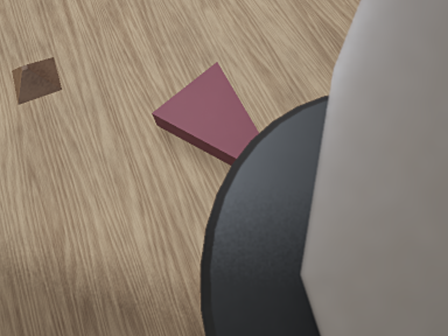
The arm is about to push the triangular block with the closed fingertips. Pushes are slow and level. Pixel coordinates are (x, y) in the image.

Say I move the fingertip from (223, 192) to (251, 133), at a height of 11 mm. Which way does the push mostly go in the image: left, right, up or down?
up

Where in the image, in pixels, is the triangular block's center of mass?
(217, 123)

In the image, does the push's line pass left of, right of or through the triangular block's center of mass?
Right of it

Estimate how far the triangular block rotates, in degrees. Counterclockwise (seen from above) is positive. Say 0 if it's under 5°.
36
